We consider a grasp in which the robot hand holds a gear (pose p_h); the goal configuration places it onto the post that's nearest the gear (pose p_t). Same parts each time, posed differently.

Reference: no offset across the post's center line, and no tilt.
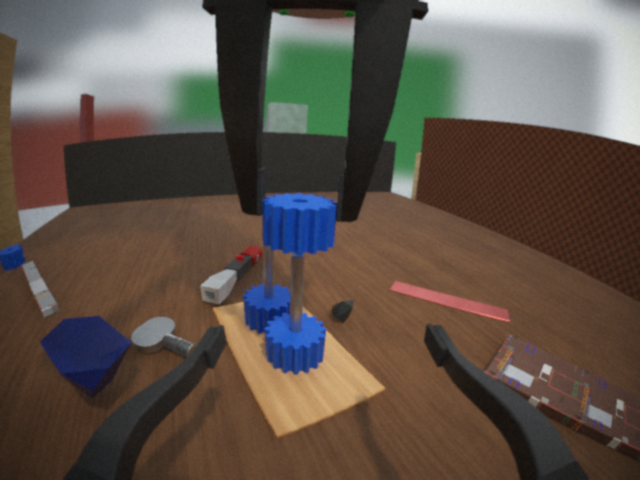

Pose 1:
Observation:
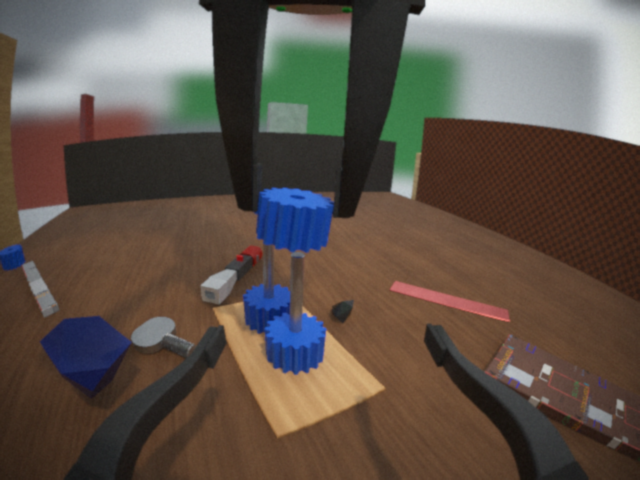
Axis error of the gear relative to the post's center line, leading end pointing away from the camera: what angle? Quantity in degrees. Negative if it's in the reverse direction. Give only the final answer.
2

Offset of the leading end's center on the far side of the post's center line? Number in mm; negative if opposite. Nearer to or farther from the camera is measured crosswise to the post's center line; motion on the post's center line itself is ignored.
-0.3
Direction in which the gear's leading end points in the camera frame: [-0.16, 0.92, 0.36]
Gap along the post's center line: 8.9 mm

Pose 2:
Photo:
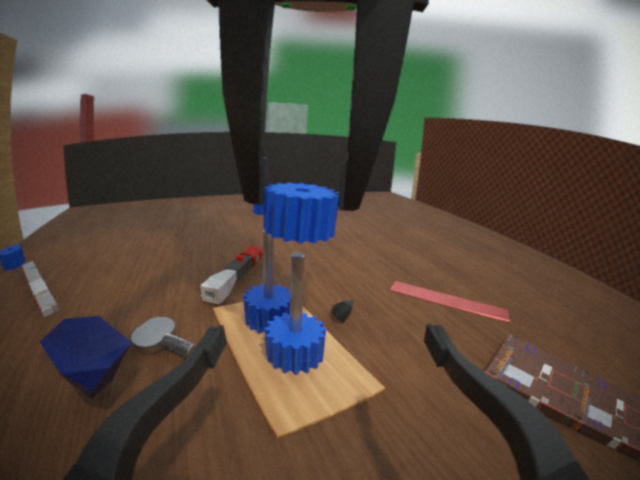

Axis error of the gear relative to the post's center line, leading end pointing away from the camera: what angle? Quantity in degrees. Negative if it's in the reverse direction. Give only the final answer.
1

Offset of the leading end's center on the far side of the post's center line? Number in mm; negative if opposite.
1.7
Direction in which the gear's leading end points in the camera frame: [-0.10, 0.93, 0.35]
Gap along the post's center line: 11.7 mm

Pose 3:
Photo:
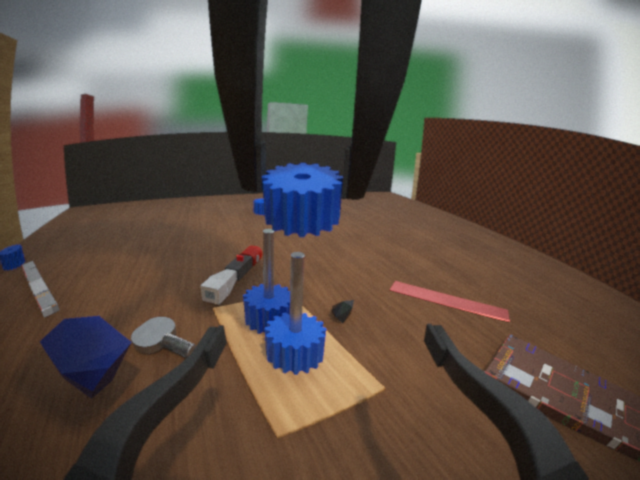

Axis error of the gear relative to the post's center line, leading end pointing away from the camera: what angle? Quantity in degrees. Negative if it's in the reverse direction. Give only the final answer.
14

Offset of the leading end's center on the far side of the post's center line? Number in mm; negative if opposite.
-2.8
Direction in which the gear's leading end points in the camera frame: [-0.04, 0.82, 0.57]
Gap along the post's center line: 19.9 mm

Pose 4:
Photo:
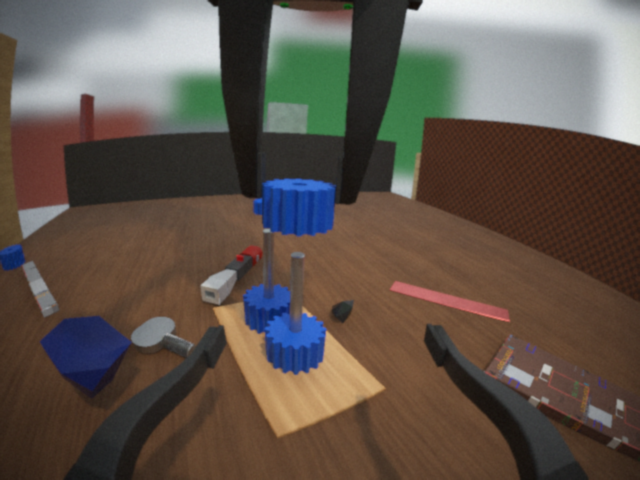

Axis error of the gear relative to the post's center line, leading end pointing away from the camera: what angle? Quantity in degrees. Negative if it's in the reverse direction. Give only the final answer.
0

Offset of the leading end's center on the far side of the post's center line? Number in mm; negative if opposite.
3.8
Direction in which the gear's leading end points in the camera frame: [-0.06, 0.94, 0.34]
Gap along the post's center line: 13.9 mm

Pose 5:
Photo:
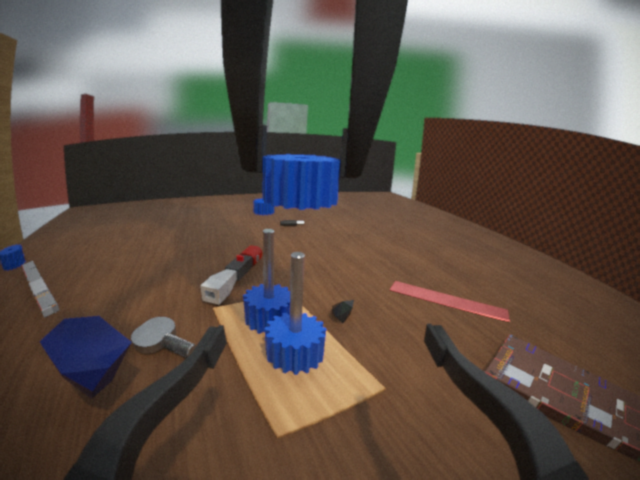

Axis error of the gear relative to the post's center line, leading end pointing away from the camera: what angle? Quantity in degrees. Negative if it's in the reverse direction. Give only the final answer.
1

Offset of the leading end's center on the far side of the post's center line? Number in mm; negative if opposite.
0.0
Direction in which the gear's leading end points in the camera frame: [-0.06, 0.93, 0.35]
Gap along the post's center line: 26.7 mm

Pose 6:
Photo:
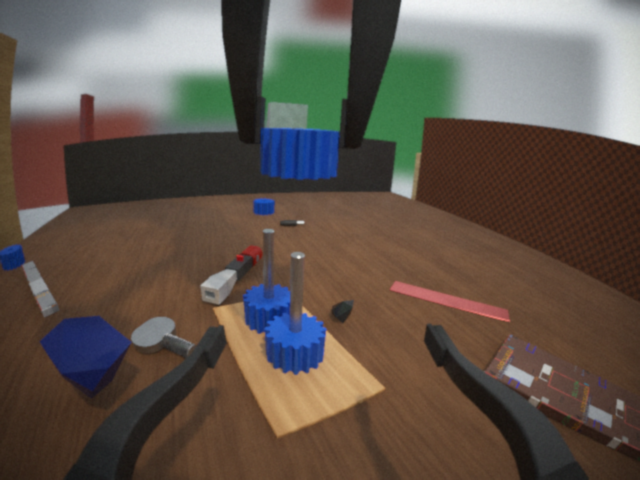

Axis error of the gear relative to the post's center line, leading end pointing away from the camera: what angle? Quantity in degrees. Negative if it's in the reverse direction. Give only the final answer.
2

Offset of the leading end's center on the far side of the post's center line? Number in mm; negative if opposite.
0.3
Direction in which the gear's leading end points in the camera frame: [-0.06, 0.92, 0.38]
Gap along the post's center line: 39.5 mm
